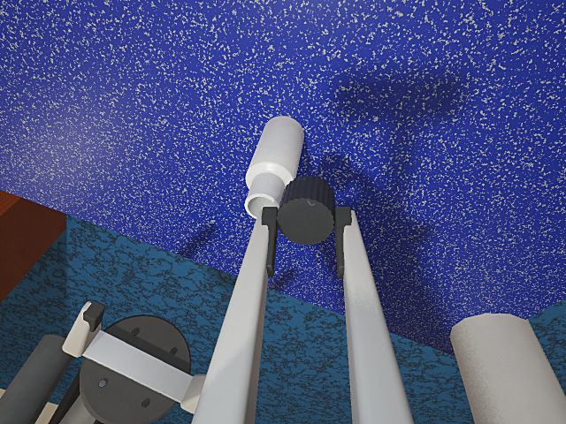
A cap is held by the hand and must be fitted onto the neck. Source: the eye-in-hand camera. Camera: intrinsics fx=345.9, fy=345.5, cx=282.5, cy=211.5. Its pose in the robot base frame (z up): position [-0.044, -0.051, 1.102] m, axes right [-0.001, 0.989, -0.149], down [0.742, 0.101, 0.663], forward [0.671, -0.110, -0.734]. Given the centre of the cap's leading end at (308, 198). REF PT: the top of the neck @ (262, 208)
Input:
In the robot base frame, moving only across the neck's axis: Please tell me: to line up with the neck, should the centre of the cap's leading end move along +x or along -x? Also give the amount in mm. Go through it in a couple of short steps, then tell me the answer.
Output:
Move right ≈ -22.4 mm, along [0.16, 0.99, 0.00]
Move farther from the camera ≈ 20.4 mm, along [0.99, -0.16, 0.00]
x: -22.4 × 0.16 + 20.4 × 0.99 = 16.6 mm
=> 16.6 mm +x

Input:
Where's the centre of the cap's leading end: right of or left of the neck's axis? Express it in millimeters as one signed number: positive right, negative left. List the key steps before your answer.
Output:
Leading end at (308, 198), neck at (262, 208)
Gap along the axis ≈ 7.8 mm
Pushed straight on, it lands at (310, 188)
Its miss has a component of 42.6 px right
Scale that way ≈ 1.9 px/mm
Offset = 42.6 / 1.9 = 22.4 mm
=> 22.4

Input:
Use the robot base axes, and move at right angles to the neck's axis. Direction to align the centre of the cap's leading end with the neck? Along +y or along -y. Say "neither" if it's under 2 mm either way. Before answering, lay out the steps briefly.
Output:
Move right ≈ -22.4 mm, along [0.16, 0.99, 0.00]
Move farther from the camera ≈ 20.4 mm, along [0.99, -0.16, 0.00]
y: -22.4 × 0.99 + 20.4 × -0.16 = -25.4 mm
=> -y

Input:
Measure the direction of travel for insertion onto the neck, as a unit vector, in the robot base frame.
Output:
[0.00, 0.00, -1.00]

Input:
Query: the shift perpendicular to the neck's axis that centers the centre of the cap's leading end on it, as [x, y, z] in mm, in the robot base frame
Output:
[16.4, -25.4, 0.0]

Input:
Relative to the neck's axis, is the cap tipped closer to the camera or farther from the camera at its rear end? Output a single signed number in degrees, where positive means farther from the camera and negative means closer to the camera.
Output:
-7

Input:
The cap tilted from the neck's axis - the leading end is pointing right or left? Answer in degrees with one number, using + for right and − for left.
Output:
1

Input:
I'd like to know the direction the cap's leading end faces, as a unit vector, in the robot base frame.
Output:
[0.13, 0.00, -0.99]

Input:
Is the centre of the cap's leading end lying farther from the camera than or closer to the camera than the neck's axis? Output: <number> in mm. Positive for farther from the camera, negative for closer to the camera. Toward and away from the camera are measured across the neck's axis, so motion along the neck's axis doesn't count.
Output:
-20.4

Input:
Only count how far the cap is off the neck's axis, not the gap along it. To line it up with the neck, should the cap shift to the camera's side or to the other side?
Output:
the other side
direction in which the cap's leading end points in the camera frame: [0.14, -0.56, 0.81]
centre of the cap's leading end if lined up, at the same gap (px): (259, 217)
